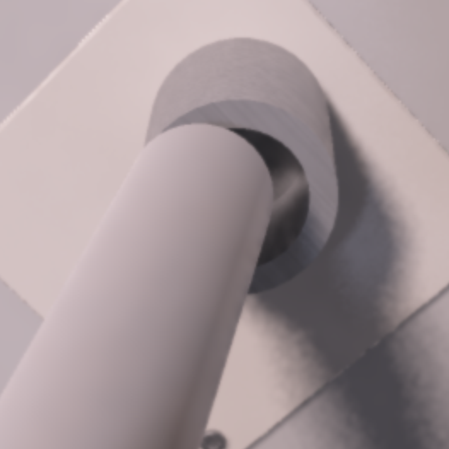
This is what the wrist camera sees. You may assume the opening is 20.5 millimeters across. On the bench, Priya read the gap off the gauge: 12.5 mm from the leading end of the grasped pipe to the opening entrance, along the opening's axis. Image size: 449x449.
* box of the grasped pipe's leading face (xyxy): [127, 124, 273, 265]

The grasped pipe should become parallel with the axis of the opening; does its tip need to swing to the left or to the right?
left

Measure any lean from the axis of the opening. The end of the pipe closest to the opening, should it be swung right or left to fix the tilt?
It should be swung left.
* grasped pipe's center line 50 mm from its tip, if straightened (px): [182, 356]
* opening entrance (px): [235, 200]
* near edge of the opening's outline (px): [241, 128]
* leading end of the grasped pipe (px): [199, 196]
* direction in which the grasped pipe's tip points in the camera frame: [0.22, -0.51, 0.83]

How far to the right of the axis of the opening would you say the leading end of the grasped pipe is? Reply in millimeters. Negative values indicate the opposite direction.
-4.8

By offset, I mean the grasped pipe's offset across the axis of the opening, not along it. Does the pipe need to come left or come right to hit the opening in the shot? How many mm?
Right, 4.8 mm
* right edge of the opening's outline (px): [309, 205]
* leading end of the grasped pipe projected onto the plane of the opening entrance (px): [202, 166]

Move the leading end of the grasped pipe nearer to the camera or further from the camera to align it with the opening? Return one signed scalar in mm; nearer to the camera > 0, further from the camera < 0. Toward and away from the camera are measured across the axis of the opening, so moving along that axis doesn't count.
-4.5
